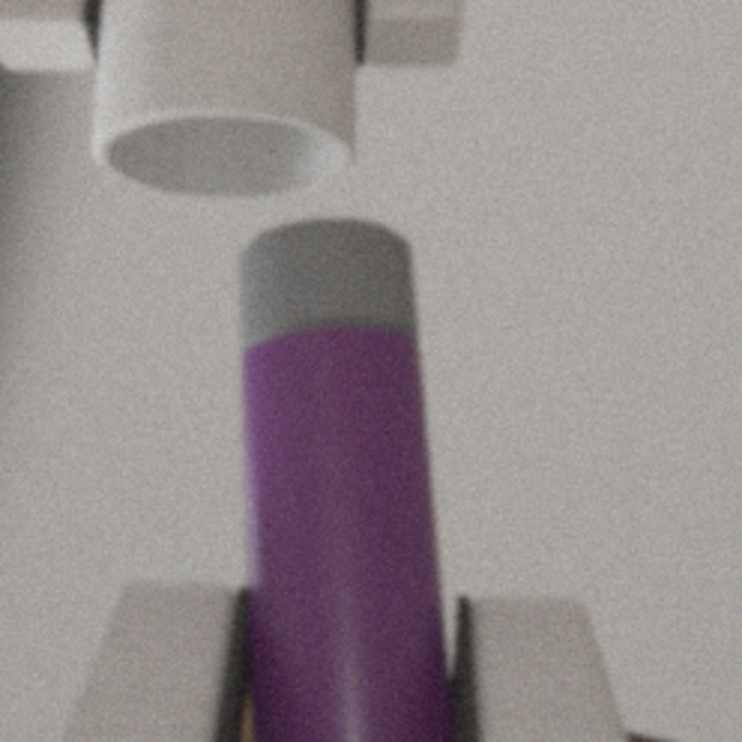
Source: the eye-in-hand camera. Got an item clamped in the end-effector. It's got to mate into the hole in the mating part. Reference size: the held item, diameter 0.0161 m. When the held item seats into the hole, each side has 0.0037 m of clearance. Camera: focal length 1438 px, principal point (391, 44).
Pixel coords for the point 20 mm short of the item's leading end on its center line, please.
(337, 466)
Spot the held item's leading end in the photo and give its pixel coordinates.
(324, 246)
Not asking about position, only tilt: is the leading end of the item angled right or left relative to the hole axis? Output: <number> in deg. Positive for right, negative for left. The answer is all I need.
-3
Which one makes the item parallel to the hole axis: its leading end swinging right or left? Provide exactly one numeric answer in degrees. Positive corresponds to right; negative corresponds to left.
+3
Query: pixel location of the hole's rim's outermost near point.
(222, 116)
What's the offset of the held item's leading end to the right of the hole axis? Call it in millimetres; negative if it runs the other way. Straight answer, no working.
+9.6
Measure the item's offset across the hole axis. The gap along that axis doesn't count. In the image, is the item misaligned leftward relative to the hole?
No
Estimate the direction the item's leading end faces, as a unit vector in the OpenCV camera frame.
[-0.08, -0.87, 0.48]
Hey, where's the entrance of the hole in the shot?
(225, 159)
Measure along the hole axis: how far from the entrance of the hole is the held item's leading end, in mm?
11.3 mm
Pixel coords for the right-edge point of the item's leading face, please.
(399, 243)
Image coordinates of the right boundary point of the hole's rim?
(342, 161)
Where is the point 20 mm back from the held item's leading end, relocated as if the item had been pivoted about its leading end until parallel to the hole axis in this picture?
(324, 469)
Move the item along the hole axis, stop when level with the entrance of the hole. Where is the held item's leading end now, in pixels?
(324, 133)
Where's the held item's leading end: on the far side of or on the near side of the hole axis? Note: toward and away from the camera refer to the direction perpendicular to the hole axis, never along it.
near side
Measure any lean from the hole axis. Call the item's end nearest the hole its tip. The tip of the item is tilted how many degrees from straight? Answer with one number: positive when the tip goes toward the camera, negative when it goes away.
-4°
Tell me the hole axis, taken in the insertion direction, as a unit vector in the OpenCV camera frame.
[-0.02, -0.91, 0.42]
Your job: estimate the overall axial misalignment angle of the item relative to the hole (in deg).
5
